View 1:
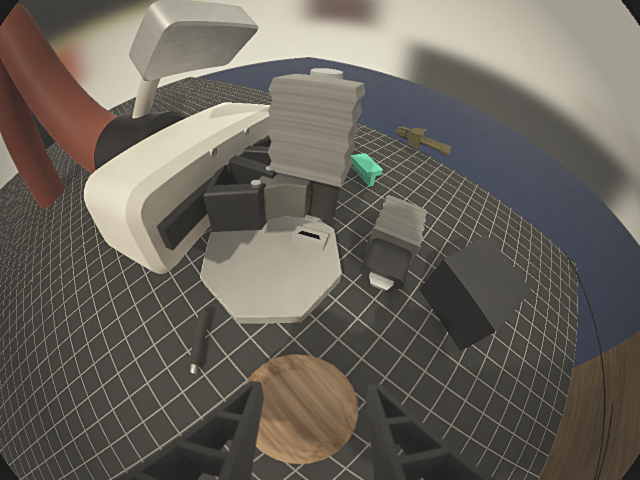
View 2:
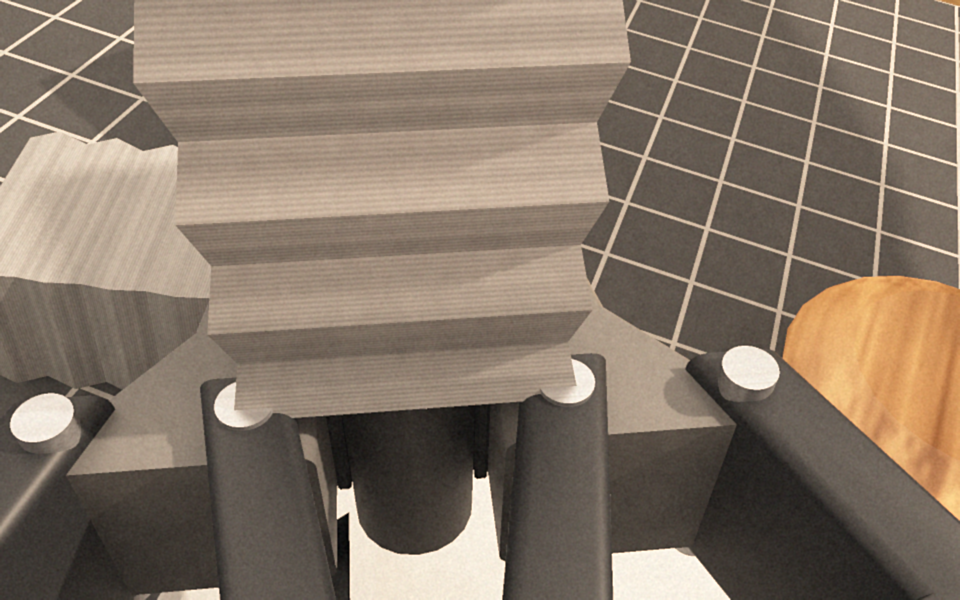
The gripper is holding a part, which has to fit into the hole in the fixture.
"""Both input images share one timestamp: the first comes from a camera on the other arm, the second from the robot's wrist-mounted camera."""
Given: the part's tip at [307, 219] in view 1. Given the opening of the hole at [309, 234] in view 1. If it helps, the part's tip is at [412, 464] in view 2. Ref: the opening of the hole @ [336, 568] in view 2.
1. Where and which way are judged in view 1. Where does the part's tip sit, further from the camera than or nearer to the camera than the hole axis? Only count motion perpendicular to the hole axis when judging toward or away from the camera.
nearer
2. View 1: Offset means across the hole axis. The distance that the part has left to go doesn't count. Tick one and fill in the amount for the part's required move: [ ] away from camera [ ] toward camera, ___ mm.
Away from camera, 8.5 mm
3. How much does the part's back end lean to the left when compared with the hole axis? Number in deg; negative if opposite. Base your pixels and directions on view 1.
-2
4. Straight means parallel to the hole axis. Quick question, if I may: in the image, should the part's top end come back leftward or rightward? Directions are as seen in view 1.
It should come back 2° leftward.
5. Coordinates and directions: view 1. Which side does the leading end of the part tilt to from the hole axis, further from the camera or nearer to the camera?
nearer
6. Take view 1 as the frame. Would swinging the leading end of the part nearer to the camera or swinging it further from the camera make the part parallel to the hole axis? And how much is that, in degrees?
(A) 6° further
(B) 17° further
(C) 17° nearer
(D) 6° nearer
A
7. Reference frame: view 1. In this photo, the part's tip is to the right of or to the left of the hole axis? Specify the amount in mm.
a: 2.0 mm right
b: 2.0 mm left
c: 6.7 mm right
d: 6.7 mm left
b
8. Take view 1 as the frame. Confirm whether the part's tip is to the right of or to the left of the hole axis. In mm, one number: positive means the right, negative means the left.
-2.0
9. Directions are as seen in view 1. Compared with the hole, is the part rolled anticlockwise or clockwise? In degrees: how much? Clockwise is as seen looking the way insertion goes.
0°
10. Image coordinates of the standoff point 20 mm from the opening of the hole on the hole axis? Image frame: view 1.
[310, 214]
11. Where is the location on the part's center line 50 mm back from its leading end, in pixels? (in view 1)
[314, 141]
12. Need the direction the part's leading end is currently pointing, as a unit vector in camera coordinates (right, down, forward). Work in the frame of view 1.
[-0.10, 0.71, 0.70]
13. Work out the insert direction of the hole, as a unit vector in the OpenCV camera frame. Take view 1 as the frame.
[-0.07, 0.64, 0.77]
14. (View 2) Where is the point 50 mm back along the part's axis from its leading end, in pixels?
[390, 116]
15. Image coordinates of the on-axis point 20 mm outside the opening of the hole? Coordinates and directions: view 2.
[338, 489]
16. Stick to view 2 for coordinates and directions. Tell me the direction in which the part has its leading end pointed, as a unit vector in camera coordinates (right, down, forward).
[-0.02, 0.69, 0.73]
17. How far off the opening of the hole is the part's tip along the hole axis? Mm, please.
24.2 mm
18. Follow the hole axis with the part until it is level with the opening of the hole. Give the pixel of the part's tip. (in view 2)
[399, 562]
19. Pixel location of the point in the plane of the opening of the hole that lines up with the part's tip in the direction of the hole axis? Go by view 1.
[306, 243]
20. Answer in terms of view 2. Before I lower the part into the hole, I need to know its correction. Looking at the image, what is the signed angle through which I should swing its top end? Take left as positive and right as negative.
-6°
